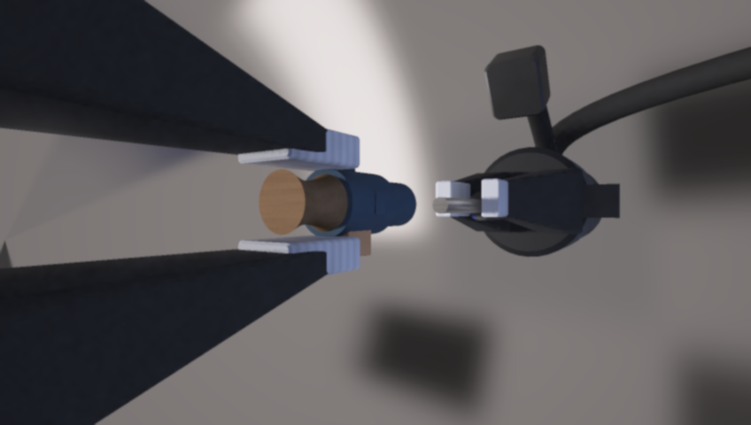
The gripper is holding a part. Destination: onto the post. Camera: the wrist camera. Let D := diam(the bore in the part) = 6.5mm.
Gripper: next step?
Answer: It's lined up and straight, so guide it straight on.
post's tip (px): (440, 205)
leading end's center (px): (397, 204)
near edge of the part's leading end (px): (417, 204)
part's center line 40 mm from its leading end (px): (305, 202)
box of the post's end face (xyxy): [432, 196, 447, 213]
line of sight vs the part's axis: 31°
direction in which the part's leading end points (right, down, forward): [0.56, -0.01, 0.83]
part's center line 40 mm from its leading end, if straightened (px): (305, 202)
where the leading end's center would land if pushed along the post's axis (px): (440, 205)
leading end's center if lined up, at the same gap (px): (397, 204)
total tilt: 0°
